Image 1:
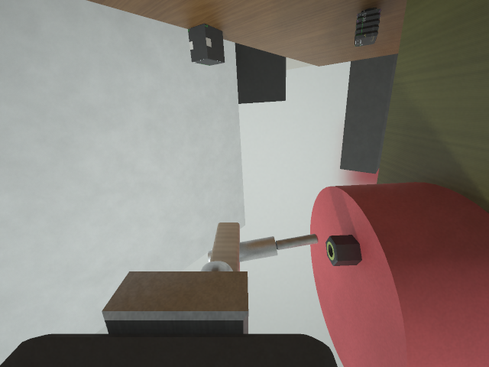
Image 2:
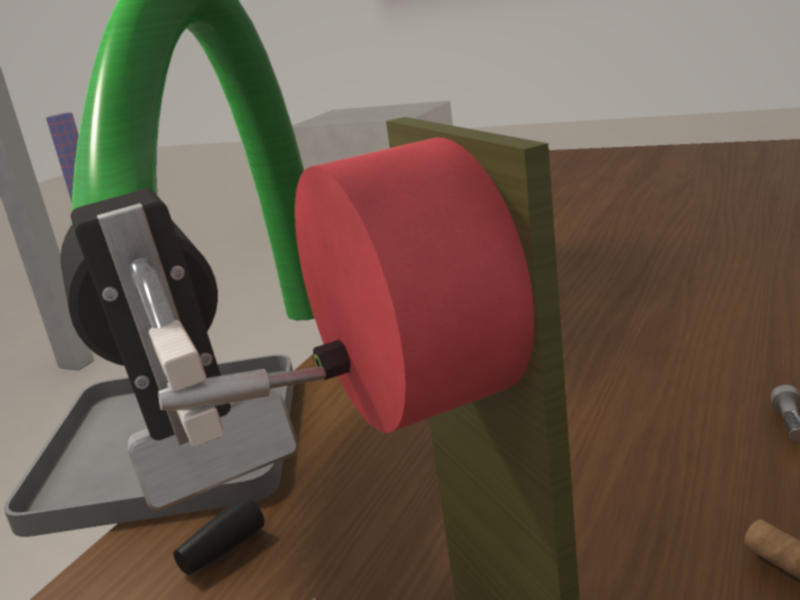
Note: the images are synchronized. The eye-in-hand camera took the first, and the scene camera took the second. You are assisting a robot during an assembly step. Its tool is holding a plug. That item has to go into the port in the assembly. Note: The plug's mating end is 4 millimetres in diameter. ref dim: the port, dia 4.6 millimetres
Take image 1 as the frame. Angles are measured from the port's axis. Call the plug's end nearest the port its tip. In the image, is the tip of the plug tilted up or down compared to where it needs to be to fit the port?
up

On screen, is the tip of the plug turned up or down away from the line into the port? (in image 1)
up

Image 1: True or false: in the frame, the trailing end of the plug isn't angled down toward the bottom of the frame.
False

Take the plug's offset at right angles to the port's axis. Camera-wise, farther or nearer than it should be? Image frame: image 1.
Farther

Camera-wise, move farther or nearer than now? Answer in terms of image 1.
Nearer

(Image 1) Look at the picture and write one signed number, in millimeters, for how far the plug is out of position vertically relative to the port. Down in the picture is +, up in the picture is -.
-5 mm

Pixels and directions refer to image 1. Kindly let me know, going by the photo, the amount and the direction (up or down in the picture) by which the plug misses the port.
Up, 5 mm

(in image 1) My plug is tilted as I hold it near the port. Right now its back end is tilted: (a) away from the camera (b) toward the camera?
a

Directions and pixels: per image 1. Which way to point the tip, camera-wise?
Away from the camera.
